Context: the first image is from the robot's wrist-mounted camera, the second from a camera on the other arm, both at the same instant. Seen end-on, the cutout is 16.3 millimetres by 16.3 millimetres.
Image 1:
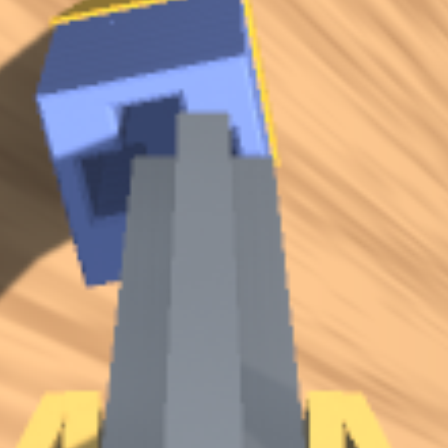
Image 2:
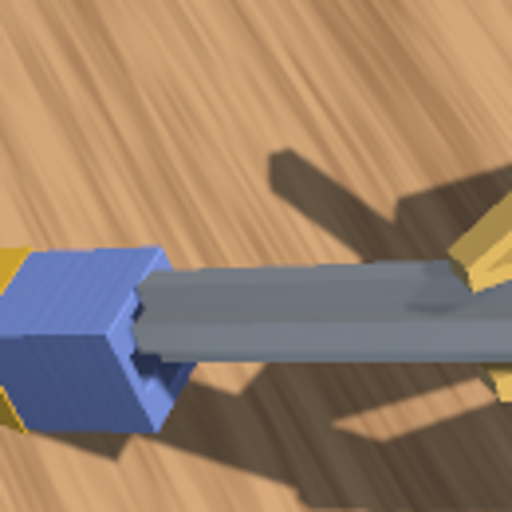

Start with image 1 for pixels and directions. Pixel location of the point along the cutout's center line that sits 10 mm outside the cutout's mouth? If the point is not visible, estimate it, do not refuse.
[159, 213]
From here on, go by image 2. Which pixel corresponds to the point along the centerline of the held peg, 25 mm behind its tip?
[287, 314]
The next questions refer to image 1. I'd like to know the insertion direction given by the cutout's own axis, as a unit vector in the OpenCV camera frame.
[0.00, -0.51, 0.86]
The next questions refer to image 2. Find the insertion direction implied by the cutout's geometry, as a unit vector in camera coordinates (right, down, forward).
[-0.78, -0.01, 0.63]
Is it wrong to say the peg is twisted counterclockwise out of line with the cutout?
Yes
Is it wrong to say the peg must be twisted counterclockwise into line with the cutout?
No
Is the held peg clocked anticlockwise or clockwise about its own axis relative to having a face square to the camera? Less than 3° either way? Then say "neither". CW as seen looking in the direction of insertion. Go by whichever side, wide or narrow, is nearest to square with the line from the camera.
Anticlockwise
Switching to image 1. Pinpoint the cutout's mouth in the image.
[162, 177]
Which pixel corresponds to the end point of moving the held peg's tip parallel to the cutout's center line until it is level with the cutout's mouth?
[203, 177]
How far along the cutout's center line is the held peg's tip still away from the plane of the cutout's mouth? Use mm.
0 mm
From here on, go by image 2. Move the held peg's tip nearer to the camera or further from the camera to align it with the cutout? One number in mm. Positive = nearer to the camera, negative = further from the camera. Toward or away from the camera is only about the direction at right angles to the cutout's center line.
-2
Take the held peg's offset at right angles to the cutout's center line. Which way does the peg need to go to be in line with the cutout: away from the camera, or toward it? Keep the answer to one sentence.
It needs to go away from the camera.
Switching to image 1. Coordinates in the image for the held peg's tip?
[203, 177]
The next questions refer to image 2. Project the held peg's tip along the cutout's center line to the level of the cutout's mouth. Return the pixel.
[153, 316]
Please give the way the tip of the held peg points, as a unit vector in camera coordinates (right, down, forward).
[-0.78, -0.01, 0.63]
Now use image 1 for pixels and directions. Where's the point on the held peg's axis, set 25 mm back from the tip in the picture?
[203, 275]
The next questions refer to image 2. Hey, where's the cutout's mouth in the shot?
[160, 339]
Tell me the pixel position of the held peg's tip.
[154, 316]
